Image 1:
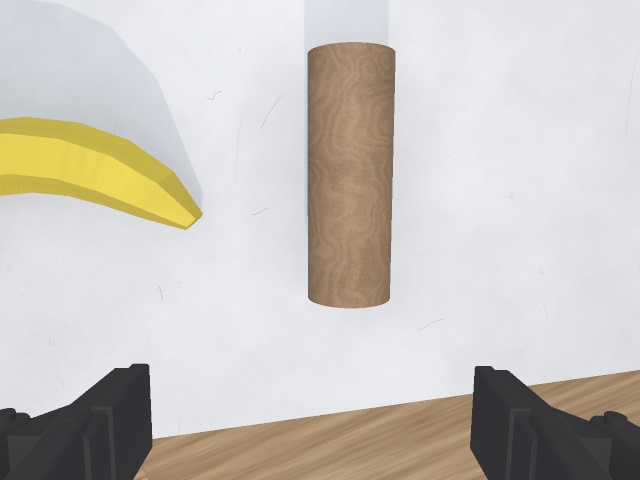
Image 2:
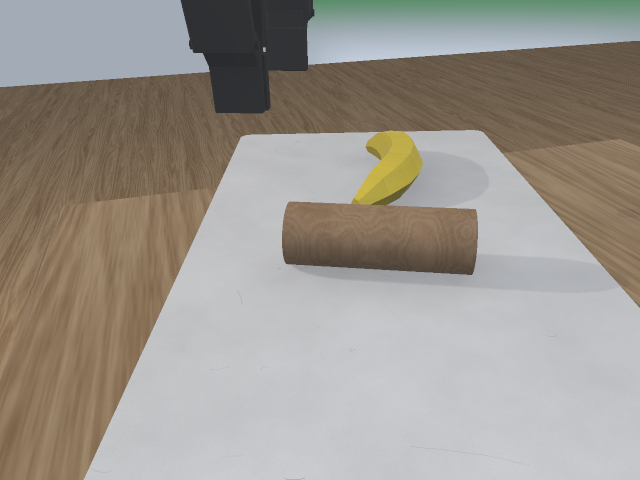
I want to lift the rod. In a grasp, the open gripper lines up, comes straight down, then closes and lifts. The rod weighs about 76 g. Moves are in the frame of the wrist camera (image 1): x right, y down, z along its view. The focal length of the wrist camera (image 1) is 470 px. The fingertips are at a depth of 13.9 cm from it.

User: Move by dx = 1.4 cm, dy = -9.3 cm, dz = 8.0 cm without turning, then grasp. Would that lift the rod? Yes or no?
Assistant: Yes

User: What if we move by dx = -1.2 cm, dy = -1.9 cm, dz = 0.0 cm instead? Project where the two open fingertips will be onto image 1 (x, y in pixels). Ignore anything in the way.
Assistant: (112, 341) and (433, 343)
